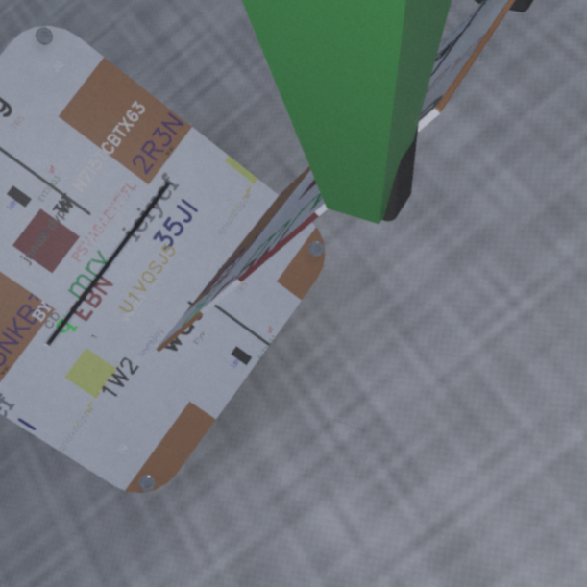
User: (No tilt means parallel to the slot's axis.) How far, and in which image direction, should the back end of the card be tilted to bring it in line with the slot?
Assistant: 19° to the left

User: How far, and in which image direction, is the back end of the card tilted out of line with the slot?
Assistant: 19° to the right

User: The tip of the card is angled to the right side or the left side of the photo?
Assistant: It is angled to the left side.

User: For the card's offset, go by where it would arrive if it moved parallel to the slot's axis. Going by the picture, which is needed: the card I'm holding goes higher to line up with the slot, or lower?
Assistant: lower

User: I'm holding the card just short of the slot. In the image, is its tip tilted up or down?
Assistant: Down

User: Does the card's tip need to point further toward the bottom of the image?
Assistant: No

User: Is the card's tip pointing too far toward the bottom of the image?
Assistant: Yes

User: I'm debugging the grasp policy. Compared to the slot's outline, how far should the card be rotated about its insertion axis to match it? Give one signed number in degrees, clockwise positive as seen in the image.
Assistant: -7°

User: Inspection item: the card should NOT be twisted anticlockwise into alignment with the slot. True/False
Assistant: False

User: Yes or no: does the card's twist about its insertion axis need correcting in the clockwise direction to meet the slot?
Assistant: No

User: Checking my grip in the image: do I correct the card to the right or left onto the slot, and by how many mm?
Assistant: Left, 23 mm

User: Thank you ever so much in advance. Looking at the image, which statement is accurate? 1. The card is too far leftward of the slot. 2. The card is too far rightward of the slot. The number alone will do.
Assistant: 2

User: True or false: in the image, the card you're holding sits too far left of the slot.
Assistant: False
